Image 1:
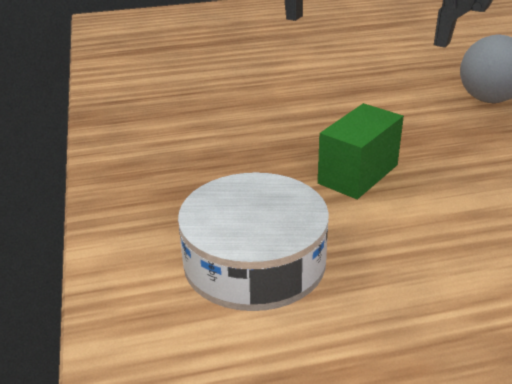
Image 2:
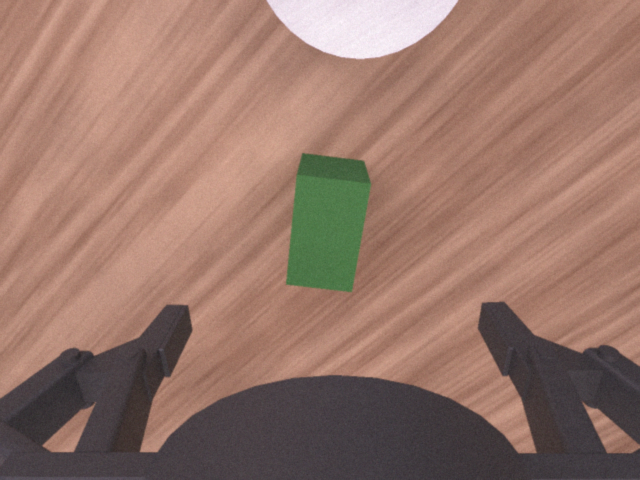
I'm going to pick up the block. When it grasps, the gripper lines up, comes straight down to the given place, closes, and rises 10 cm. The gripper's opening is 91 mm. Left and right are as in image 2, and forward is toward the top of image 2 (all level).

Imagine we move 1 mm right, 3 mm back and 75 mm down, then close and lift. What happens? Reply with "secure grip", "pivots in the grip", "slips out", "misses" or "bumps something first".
secure grip

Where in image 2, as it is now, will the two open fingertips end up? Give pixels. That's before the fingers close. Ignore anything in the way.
(241, 231) and (429, 228)

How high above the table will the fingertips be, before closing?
32 mm

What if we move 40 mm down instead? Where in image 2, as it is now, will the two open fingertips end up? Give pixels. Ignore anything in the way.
(220, 259) and (447, 257)

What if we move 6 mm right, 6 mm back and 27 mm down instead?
(228, 288) and (468, 286)

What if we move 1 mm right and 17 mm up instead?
(177, 354) and (503, 352)

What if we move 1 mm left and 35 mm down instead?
(214, 265) and (447, 262)
